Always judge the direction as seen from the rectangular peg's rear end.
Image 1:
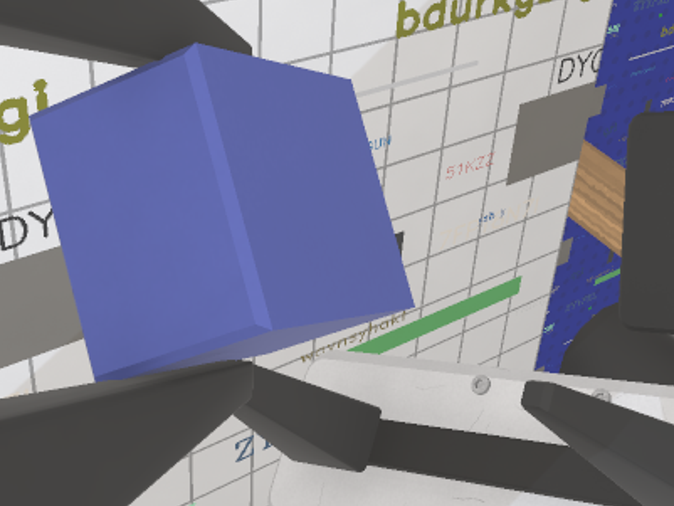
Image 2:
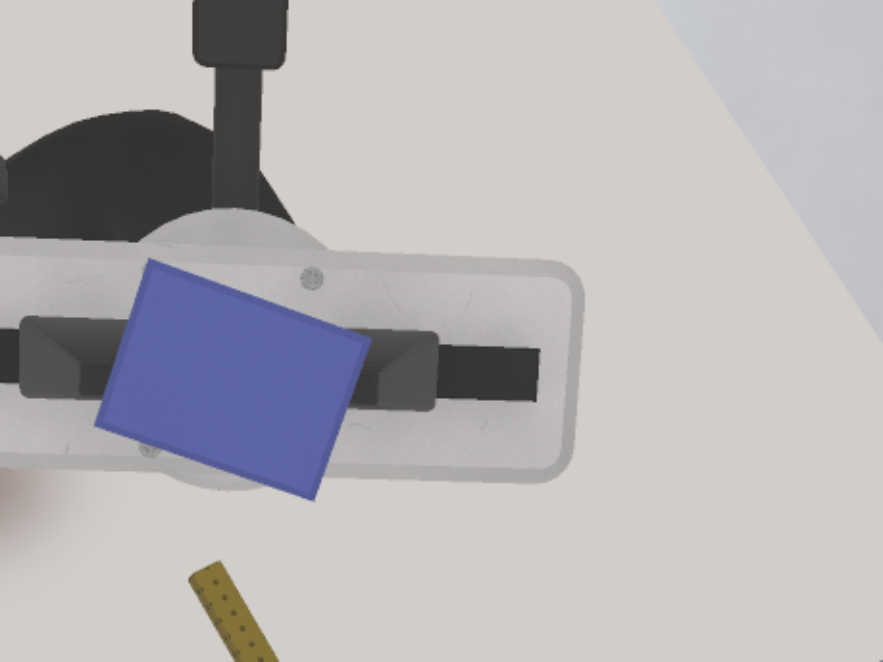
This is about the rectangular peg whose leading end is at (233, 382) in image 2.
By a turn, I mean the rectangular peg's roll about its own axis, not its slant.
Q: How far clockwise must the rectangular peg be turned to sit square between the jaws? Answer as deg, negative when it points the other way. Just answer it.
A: 17
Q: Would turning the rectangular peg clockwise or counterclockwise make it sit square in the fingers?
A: clockwise
